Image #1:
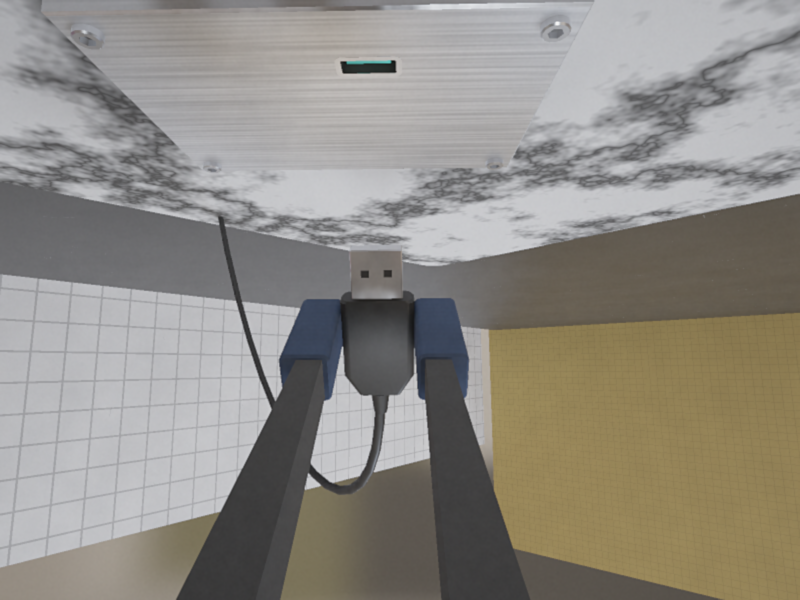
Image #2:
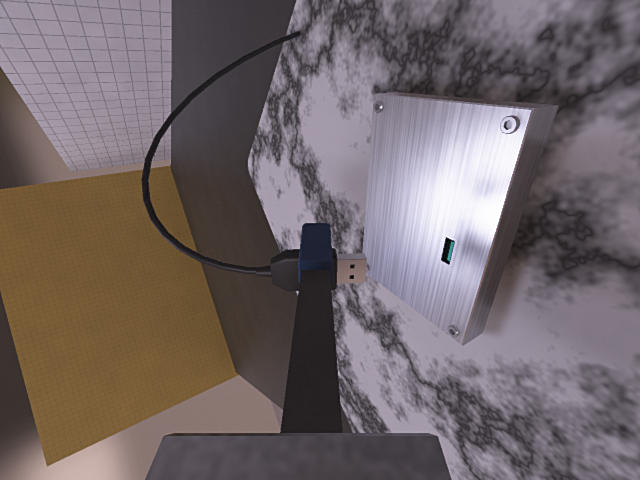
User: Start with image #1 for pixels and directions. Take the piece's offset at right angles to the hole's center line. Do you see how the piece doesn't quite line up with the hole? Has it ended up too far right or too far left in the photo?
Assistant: It's ended up too far right.
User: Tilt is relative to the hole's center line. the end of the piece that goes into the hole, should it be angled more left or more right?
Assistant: right
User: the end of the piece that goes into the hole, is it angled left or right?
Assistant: left
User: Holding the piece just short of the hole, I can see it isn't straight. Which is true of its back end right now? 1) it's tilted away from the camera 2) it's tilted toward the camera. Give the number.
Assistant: 1
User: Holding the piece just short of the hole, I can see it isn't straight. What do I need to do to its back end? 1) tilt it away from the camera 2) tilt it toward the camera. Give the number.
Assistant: 2
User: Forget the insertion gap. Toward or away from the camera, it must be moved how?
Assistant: Toward the camera
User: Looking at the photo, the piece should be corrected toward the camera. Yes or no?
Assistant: Yes
